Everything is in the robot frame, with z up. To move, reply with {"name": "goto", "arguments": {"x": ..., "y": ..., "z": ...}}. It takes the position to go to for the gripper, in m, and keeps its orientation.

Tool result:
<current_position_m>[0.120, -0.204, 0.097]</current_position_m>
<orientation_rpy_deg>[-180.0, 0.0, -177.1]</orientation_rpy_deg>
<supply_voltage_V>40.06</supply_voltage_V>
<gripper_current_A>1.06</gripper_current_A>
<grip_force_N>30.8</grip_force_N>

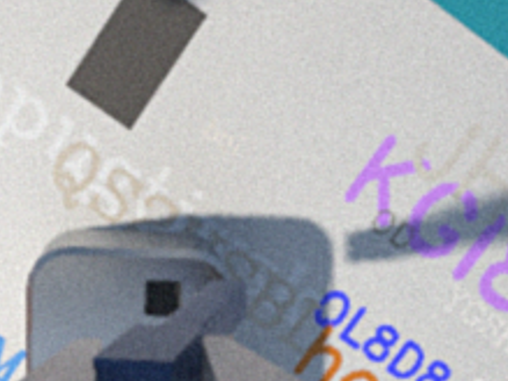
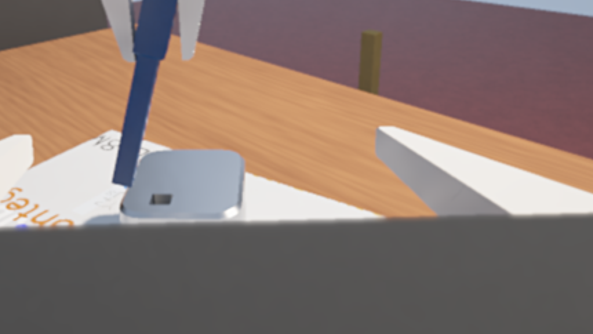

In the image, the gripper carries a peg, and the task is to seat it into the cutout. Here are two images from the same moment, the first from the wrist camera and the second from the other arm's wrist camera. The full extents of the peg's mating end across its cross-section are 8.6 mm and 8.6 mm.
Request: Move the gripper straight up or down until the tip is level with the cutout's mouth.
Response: {"name": "goto", "arguments": {"x": 0.120, "y": -0.204, "z": 0.087}}
